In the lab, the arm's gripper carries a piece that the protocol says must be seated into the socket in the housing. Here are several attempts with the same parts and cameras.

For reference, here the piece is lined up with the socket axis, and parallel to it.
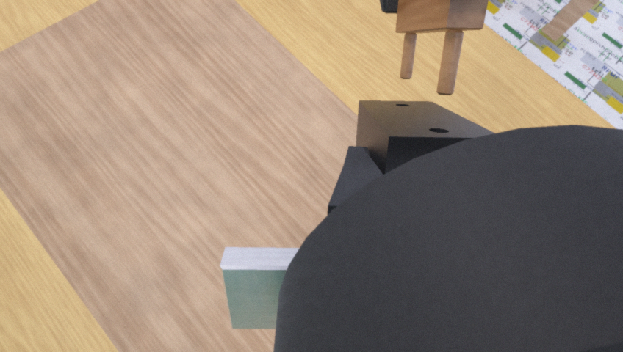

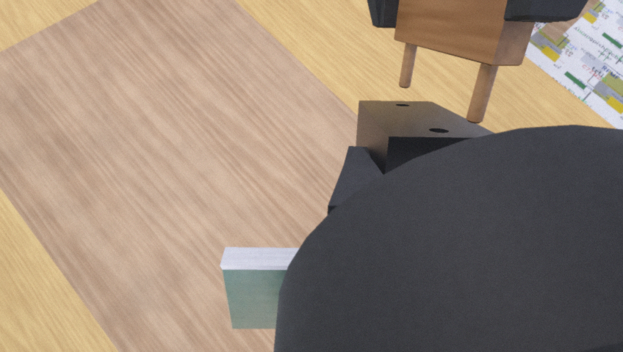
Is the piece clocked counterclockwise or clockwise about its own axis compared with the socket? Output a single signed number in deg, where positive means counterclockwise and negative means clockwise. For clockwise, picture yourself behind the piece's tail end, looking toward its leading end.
+15
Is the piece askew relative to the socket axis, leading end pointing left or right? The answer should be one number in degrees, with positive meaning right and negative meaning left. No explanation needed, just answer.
-3
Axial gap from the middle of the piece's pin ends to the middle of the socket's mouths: 5 mm

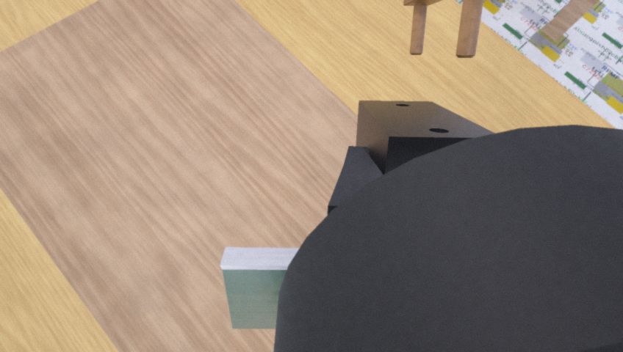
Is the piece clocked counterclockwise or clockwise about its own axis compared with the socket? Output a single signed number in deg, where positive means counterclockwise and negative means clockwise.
0
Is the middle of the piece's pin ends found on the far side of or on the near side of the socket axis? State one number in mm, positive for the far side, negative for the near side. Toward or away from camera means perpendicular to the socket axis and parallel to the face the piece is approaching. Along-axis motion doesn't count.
-6
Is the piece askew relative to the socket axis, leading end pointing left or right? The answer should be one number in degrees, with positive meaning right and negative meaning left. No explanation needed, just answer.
+2
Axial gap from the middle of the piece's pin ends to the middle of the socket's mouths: 19 mm

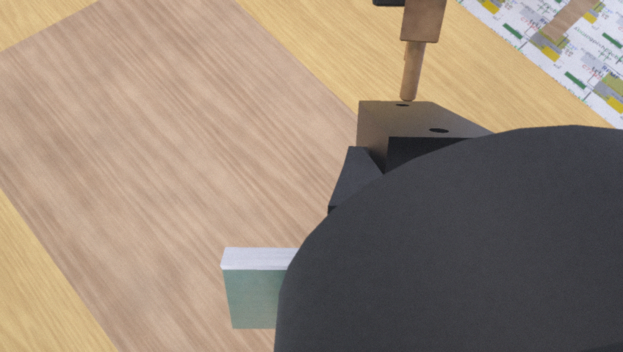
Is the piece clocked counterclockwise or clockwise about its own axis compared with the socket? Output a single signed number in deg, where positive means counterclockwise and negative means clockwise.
-15
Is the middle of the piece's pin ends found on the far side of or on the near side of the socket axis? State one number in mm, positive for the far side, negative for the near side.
-1
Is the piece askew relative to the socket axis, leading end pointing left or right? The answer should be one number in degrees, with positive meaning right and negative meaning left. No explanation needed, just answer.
-3
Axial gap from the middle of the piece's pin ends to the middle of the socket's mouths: 12 mm

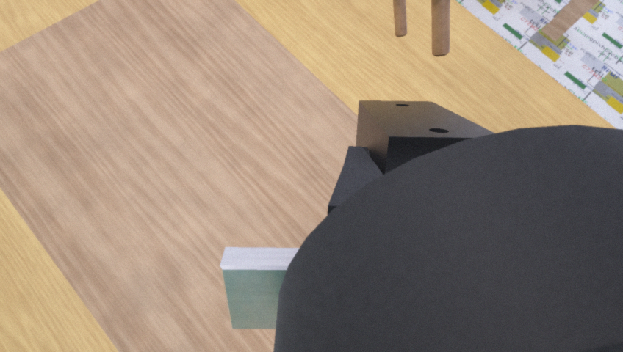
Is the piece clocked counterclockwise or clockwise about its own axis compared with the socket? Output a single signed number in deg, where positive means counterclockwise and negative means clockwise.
+1
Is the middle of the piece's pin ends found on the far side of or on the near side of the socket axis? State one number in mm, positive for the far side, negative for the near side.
+2
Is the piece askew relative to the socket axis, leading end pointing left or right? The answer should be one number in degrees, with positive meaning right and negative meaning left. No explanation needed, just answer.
+9
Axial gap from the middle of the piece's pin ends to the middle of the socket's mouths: 22 mm

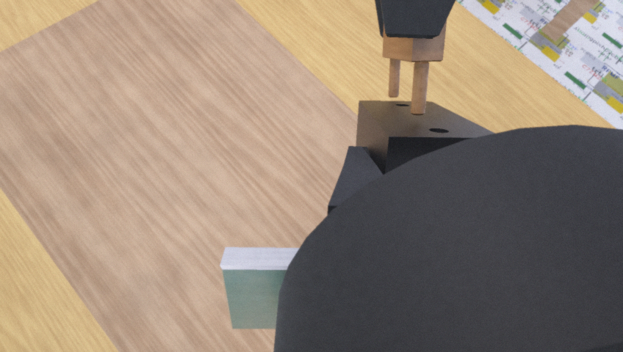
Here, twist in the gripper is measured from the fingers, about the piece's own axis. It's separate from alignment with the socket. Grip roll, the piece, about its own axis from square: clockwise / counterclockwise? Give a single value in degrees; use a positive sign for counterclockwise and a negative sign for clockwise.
+8
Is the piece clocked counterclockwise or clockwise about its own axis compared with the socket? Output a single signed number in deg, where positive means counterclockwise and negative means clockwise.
-2
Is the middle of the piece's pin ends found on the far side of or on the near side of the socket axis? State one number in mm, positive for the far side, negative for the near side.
+12
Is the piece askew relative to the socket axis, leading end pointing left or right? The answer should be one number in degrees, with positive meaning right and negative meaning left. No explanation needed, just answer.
+3
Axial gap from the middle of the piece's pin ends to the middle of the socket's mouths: 1 mm

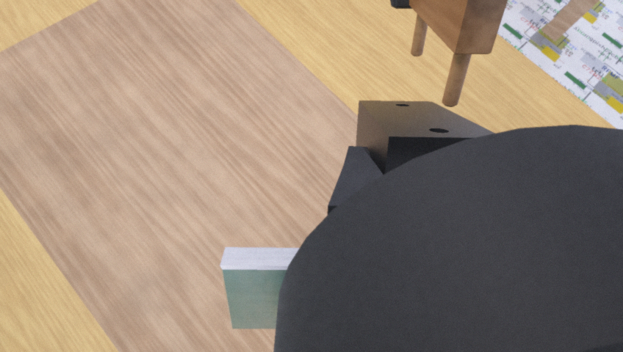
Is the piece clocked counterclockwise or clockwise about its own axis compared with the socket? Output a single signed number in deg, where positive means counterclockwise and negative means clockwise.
-1
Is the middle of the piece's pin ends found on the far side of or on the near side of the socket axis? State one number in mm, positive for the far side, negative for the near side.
+4
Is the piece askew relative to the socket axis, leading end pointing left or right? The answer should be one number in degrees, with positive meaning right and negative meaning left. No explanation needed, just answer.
-4
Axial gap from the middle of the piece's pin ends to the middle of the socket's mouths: 12 mm

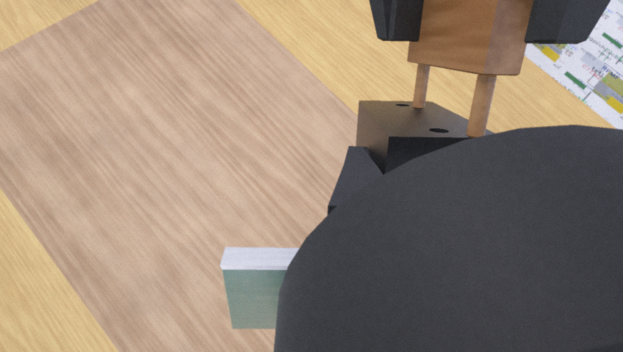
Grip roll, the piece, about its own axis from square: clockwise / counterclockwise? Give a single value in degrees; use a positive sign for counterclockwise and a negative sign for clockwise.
-27
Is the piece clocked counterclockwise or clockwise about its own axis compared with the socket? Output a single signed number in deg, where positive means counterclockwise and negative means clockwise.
+4
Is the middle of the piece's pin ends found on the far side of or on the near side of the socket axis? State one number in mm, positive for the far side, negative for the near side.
-5
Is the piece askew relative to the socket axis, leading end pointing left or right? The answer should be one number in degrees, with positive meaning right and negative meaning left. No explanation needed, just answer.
0
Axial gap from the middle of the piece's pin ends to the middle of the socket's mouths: 0 mm
